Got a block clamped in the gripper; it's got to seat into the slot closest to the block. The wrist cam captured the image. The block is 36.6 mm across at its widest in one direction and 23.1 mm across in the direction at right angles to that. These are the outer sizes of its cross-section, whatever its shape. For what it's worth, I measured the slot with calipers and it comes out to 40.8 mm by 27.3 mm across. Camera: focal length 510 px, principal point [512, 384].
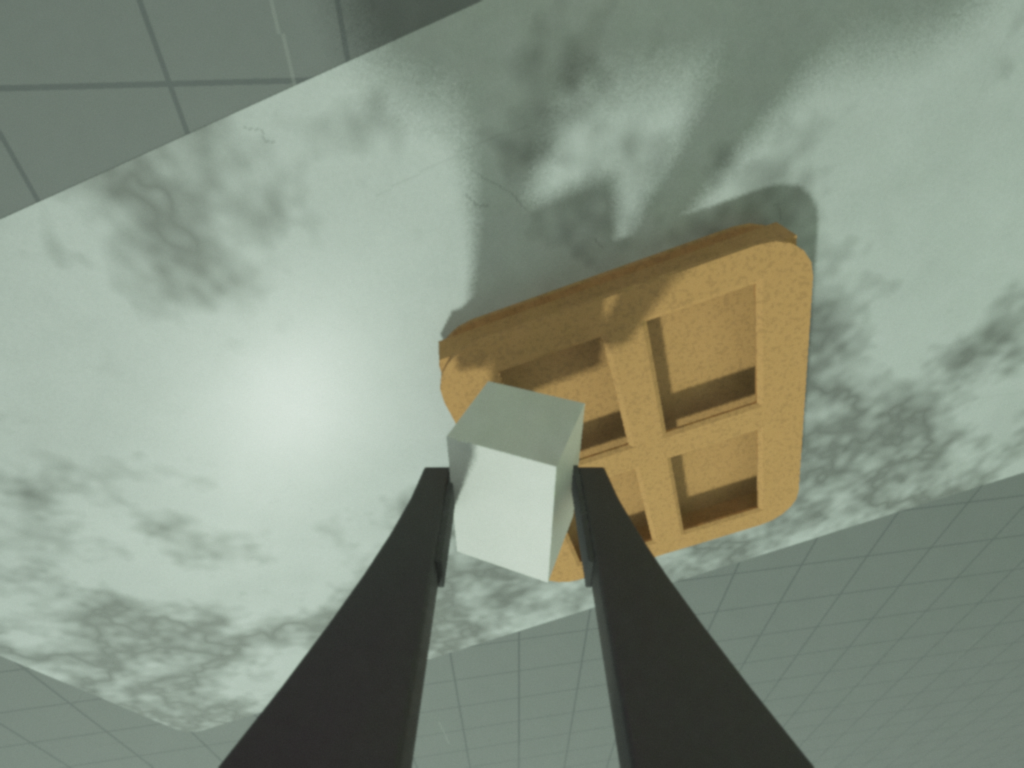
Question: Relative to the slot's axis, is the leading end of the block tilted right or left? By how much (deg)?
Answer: 28° right
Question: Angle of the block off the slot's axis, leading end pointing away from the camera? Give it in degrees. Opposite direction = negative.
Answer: 10
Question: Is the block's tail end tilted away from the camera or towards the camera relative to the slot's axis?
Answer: towards
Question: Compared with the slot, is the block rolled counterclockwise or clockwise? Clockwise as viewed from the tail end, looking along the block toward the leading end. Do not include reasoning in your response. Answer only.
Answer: clockwise
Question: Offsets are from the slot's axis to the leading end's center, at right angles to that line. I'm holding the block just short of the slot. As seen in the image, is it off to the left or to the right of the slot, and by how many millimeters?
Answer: To the left, 11.8 mm
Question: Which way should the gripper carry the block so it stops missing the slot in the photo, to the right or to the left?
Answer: It should carry it to the right.
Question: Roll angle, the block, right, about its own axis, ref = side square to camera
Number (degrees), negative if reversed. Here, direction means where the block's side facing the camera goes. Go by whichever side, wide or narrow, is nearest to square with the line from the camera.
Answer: -19
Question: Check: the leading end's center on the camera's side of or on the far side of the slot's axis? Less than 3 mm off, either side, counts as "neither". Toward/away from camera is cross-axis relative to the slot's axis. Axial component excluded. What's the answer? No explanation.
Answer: camera's side
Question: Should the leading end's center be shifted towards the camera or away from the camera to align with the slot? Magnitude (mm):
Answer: 4.9 mm away
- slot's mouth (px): [569, 413]
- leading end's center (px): [533, 452]
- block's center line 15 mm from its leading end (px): [510, 494]
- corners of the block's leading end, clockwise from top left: [488, 381], [585, 403], [573, 515], [491, 490]
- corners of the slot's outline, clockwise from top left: [498, 373], [602, 338], [629, 446], [542, 474]
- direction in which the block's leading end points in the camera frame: [0.37, -0.54, 0.76]
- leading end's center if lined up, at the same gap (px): [582, 452]
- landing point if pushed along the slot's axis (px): [523, 412]
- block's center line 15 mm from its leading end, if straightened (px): [544, 499]
